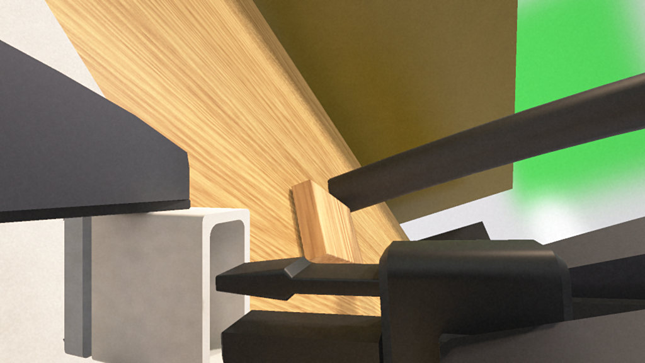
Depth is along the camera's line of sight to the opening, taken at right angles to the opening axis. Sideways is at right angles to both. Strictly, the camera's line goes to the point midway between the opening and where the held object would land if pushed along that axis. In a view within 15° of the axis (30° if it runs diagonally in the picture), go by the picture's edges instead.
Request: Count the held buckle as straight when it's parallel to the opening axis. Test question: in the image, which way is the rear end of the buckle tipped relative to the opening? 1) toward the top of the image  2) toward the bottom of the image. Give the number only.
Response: 1
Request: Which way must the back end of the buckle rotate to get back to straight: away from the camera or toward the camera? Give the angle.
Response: Toward the camera, 2°
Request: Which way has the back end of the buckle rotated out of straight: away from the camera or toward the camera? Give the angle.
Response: Away from the camera, 2°
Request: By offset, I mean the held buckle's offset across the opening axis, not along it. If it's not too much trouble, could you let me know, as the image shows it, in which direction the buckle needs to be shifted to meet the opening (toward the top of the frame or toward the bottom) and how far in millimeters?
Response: Toward the top of the frame, 5.6 mm
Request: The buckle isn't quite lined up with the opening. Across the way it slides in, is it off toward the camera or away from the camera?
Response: toward
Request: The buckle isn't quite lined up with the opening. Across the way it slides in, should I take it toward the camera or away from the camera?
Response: away
